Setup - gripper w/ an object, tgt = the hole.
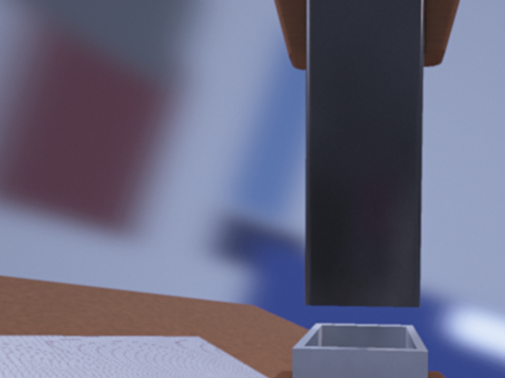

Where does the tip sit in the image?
[363, 299]
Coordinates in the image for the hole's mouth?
[362, 335]
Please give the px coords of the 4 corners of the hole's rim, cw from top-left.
[321, 324], [406, 326], [417, 348], [303, 346]
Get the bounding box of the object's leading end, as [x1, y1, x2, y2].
[302, 294, 421, 307]
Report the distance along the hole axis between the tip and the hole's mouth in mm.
12.0 mm
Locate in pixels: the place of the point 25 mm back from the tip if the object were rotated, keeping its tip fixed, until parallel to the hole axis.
[364, 215]
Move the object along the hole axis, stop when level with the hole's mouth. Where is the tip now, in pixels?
[363, 339]
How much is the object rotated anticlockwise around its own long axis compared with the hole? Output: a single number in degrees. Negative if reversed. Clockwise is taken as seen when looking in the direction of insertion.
0
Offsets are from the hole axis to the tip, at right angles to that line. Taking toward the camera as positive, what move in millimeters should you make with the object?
-6.3 mm
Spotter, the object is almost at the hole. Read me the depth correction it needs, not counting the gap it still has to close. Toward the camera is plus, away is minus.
-6.3 mm
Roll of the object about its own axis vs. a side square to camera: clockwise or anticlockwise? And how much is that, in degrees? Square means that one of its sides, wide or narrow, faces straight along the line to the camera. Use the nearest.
2 degrees clockwise
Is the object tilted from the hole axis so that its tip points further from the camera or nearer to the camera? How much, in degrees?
0 degrees
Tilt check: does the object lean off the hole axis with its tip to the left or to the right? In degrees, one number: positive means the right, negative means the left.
0
